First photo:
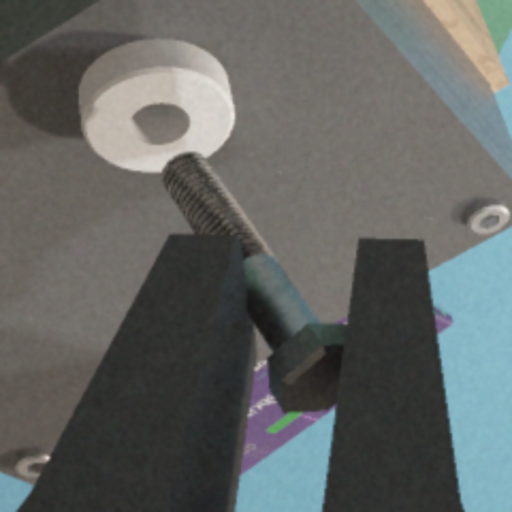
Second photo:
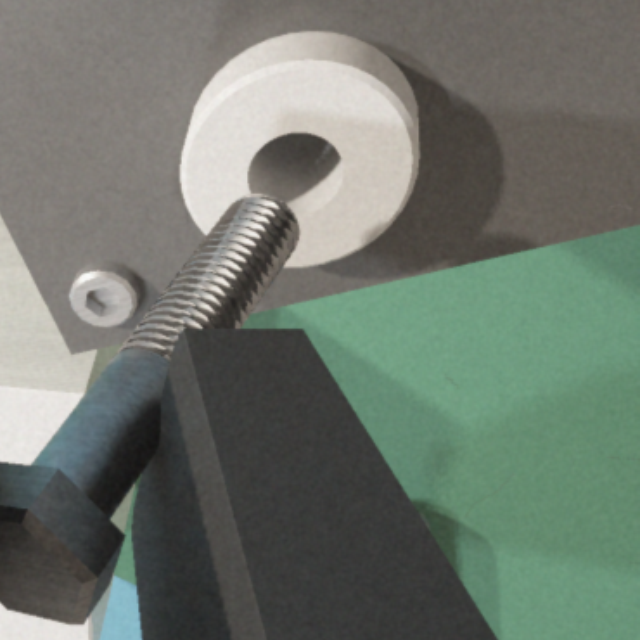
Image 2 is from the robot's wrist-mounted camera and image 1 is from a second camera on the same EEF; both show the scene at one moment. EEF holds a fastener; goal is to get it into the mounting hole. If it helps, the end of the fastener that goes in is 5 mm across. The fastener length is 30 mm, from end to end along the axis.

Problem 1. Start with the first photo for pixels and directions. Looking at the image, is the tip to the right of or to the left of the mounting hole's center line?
right
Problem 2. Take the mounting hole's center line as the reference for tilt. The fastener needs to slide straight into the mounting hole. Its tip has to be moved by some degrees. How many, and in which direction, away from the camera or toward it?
5 degrees, toward the camera.
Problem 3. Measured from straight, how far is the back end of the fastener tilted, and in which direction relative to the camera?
5°, toward the camera
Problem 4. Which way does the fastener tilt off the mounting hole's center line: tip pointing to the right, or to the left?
left
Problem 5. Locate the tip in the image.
(183, 170)
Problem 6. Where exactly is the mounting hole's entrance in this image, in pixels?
(160, 124)
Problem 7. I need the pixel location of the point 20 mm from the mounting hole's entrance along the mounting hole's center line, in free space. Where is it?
(184, 279)
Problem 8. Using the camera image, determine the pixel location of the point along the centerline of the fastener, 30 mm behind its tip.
(325, 380)
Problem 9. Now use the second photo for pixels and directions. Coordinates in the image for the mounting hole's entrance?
(294, 175)
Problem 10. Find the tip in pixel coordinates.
(262, 226)
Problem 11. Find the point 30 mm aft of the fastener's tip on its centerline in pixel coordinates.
(16, 565)
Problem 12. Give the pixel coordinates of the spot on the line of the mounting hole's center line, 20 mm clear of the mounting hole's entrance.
(272, 366)
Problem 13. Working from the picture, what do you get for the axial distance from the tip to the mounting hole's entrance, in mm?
6.7 mm
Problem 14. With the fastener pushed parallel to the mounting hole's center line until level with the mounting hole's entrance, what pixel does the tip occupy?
(270, 171)
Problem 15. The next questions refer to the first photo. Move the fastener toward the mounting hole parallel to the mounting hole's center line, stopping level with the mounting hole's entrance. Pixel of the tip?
(175, 121)
